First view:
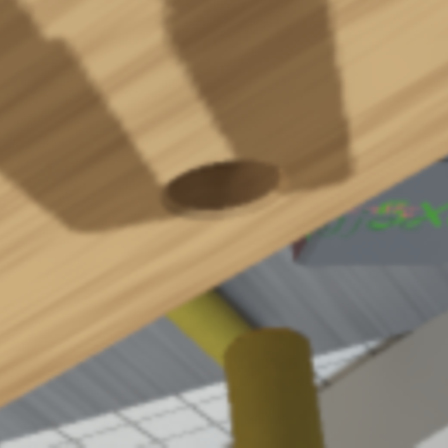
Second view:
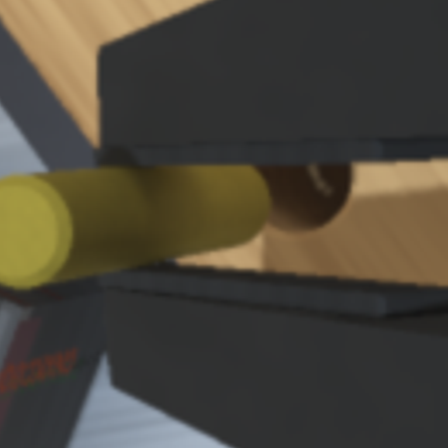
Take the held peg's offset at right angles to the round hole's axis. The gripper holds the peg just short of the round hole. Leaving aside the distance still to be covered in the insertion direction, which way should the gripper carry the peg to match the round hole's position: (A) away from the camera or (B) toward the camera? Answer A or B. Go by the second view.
B

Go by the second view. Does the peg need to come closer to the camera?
Yes.

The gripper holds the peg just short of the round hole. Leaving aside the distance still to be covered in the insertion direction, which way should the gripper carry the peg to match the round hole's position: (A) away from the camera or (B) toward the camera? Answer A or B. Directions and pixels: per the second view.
B

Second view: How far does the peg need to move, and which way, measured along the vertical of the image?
1 mm toward the top
